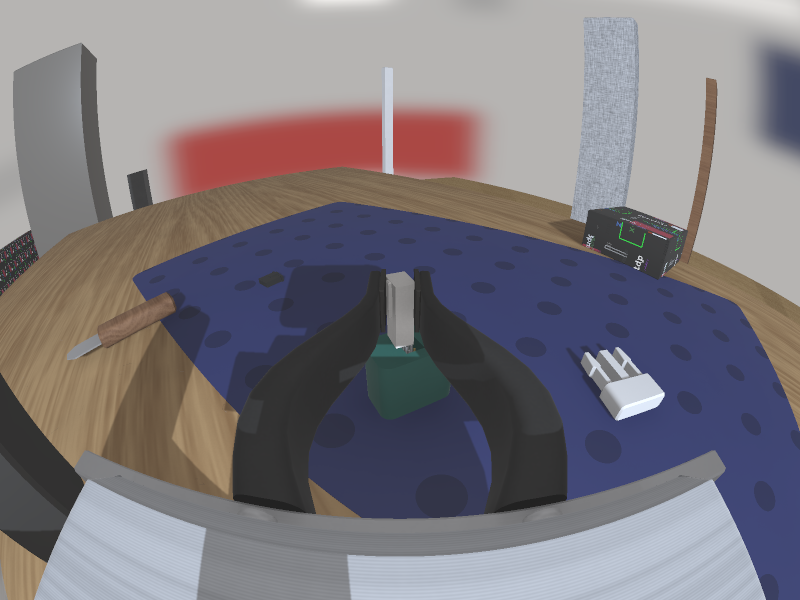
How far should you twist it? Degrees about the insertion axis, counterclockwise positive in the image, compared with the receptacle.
+7

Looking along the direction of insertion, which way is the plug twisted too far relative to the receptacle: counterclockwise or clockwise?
clockwise

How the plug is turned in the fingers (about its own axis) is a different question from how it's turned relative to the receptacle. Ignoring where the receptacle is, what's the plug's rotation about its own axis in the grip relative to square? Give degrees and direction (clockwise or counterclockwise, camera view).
22° counterclockwise

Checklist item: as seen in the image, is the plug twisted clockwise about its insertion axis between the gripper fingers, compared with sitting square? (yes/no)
No

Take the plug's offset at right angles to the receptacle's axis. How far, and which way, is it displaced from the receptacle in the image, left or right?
3.7 mm left

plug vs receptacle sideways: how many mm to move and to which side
3.7 mm, right

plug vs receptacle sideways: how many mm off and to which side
3.7 mm, left
